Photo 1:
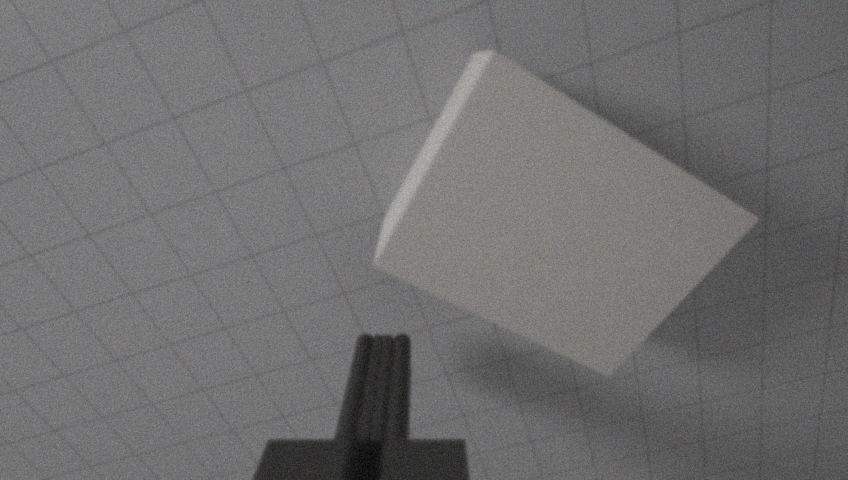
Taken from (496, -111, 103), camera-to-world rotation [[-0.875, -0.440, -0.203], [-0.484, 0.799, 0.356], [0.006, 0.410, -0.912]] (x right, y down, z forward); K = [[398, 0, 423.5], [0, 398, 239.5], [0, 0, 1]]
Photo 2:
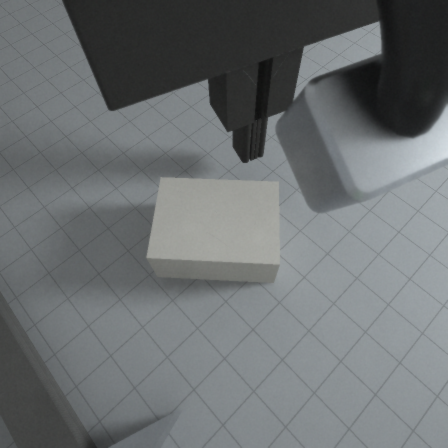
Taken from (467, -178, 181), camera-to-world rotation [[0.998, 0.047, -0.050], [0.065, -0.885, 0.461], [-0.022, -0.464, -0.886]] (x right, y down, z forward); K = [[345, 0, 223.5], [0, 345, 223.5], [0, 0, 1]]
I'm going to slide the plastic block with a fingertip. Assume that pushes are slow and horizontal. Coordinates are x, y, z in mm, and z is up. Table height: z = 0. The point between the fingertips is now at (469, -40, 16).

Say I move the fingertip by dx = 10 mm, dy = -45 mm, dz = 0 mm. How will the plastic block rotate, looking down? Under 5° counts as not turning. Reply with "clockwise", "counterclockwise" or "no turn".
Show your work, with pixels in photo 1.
The push goes from (384, 358) to (434, 206).
In photo 1, it goes mostly up.
The center of mass is at (543, 218).
The push's line passes left of the center of mass.
Pushing up, left of the center of mass, turns it clockwise.
Answer: clockwise
